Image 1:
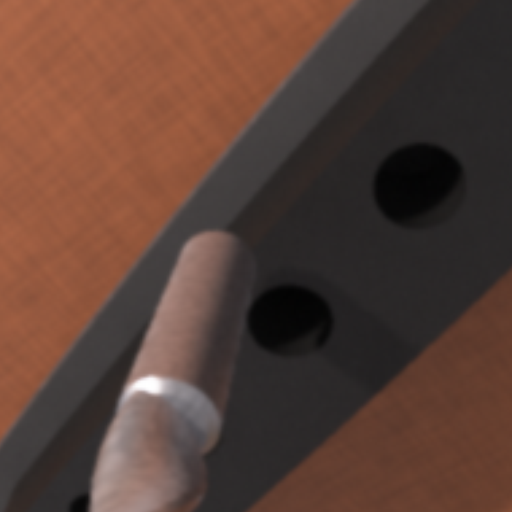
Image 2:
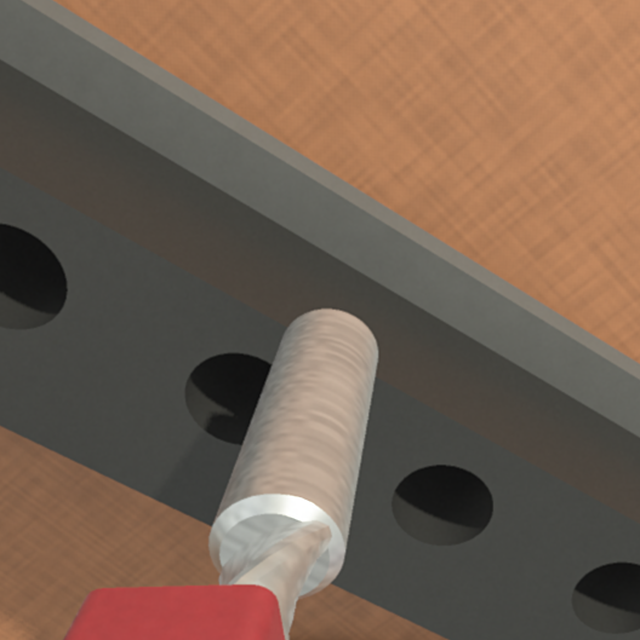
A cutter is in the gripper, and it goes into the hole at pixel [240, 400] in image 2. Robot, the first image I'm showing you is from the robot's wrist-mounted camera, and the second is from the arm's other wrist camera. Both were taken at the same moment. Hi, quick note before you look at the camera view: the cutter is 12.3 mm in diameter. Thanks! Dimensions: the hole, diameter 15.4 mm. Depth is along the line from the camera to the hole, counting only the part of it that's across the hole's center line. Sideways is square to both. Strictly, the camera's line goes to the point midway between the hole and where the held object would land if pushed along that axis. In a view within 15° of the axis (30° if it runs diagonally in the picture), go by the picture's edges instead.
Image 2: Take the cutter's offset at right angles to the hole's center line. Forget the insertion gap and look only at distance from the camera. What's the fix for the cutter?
Move it away from the camera.

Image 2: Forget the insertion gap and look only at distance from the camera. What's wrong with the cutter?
Too close to the camera.

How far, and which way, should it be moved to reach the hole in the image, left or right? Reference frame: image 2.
9 mm left

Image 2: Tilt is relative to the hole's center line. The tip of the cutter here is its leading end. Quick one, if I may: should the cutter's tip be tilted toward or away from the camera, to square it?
Toward

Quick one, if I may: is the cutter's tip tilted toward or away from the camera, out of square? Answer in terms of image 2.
Away

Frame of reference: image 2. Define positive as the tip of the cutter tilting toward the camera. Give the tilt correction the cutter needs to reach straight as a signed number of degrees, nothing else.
3
